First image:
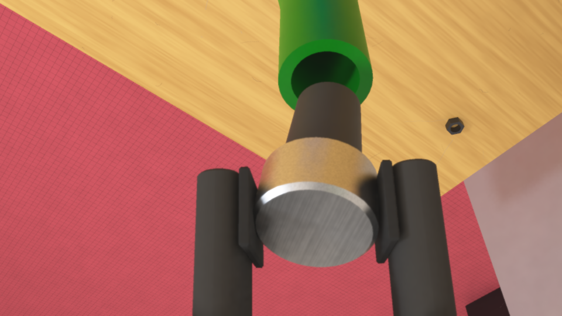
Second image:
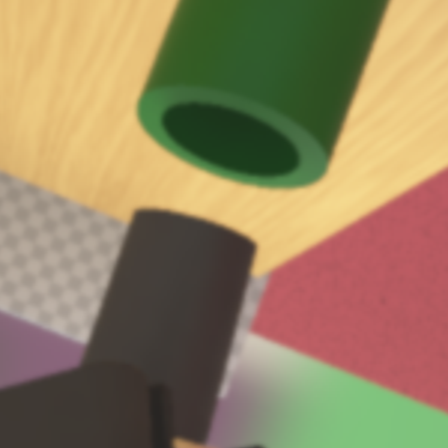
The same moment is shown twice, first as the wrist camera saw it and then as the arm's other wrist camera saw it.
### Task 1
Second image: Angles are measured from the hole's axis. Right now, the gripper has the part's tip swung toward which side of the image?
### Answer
Left

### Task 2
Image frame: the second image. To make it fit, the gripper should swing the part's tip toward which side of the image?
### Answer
Right

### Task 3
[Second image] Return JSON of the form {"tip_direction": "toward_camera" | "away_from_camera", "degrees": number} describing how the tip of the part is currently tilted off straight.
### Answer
{"tip_direction": "toward_camera", "degrees": 6}

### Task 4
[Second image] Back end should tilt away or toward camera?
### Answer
toward

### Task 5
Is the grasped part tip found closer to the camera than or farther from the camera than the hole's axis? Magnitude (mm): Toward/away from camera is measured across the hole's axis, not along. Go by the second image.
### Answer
closer, 0.2 mm
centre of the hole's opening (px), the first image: (325, 81)
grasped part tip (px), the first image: (328, 108)
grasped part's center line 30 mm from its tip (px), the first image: (317, 196)
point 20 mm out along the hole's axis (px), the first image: (329, 129)
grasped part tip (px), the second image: (195, 230)
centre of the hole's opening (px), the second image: (229, 141)
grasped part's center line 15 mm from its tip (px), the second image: (159, 348)
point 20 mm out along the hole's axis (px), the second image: (172, 291)
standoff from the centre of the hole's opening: 12.0 mm
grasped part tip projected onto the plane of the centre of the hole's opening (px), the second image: (229, 141)
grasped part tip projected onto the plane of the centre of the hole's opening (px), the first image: (326, 81)

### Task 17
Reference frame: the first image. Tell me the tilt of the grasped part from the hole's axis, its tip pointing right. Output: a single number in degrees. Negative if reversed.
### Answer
7

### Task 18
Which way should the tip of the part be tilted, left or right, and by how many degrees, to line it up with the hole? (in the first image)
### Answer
Left, 7 degrees
